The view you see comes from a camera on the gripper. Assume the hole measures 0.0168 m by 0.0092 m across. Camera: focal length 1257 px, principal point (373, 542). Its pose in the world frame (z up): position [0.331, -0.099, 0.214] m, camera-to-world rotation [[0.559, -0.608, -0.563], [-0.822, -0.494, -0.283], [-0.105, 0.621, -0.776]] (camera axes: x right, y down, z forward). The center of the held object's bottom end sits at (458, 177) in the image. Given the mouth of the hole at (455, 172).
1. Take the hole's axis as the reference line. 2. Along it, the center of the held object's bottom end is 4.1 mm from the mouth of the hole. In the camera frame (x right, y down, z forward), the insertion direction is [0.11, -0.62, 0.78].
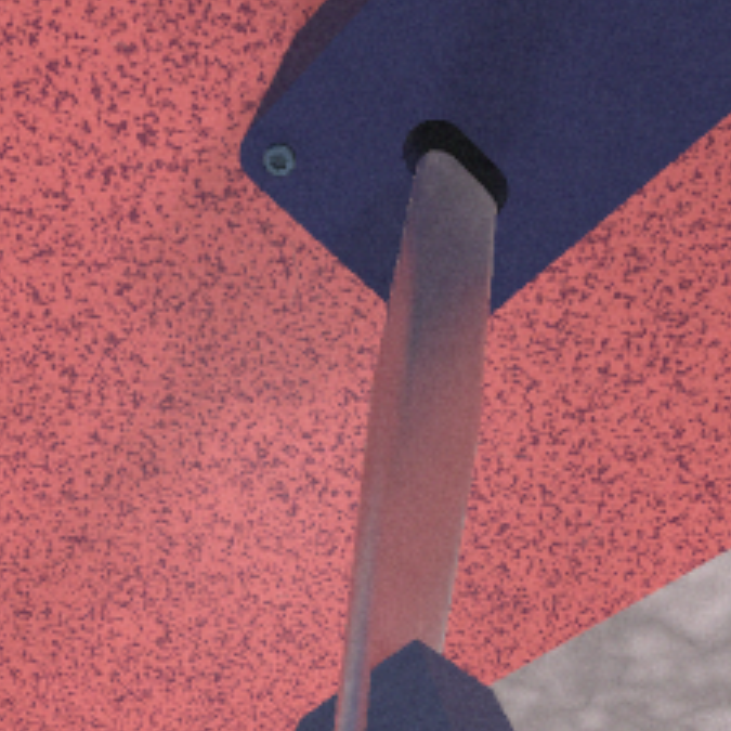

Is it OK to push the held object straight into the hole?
Yes. It's lined up and straight, so guide it straight in.

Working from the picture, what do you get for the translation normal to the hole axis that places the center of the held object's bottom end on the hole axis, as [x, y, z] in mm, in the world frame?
[-1.1, 0.0, 0.0]

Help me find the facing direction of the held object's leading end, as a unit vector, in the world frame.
[0.00, 0.00, -1.00]
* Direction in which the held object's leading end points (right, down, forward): [0.11, -0.62, 0.78]
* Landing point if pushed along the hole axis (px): (460, 166)
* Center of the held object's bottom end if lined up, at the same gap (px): (454, 184)
